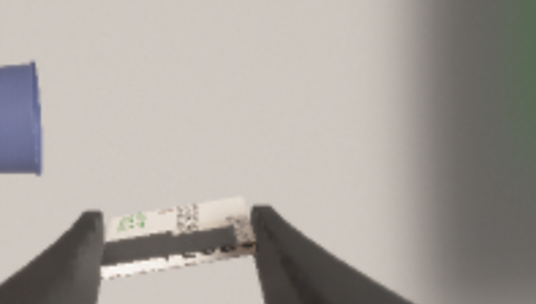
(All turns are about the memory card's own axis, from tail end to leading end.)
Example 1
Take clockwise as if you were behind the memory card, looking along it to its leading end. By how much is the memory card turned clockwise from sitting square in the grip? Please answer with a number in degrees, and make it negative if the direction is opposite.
-8
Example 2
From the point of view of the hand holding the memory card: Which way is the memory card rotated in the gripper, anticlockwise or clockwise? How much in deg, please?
8° anticlockwise
